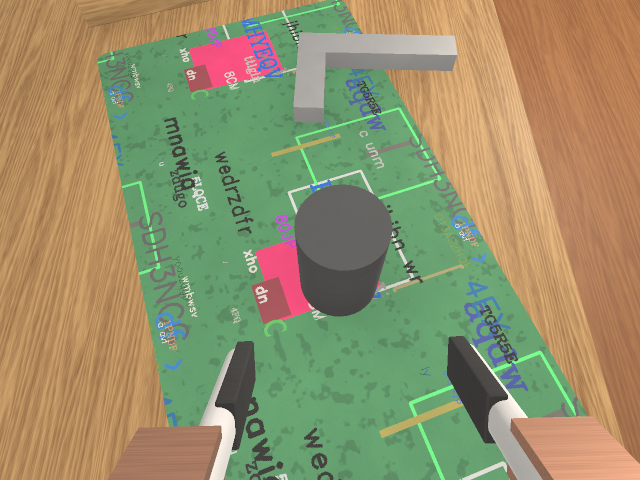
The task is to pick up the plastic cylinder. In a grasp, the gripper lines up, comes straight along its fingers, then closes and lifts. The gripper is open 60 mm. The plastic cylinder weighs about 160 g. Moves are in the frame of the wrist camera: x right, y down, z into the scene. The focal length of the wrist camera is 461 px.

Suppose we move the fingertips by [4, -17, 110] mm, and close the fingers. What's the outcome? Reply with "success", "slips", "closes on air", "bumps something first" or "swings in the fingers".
slips
